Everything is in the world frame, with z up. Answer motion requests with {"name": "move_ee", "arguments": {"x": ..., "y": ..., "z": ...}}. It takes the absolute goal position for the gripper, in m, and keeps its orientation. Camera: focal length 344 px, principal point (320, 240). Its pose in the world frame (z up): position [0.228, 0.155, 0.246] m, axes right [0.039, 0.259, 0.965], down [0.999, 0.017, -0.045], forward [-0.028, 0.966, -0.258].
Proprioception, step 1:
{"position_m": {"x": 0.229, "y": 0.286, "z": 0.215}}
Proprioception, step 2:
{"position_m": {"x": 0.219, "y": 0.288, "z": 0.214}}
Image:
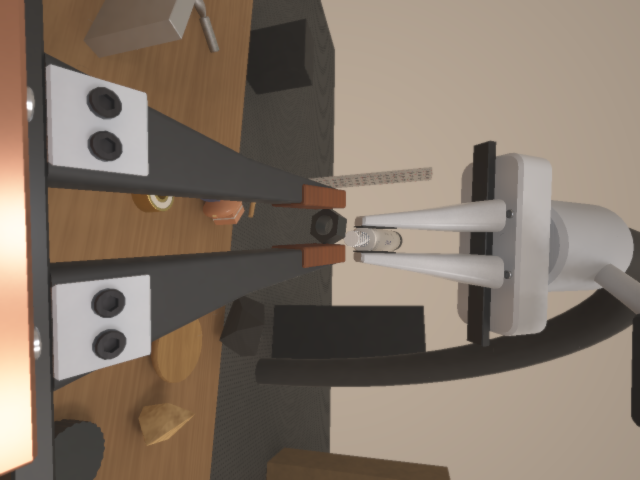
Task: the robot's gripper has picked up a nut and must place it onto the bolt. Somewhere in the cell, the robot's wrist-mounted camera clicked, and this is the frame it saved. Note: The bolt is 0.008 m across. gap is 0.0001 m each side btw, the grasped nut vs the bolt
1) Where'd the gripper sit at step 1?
{"x": 0.229, "y": 0.286, "z": 0.215}
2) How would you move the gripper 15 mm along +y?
{"name": "move_ee", "arguments": {"x": 0.219, "y": 0.303, "z": 0.214}}
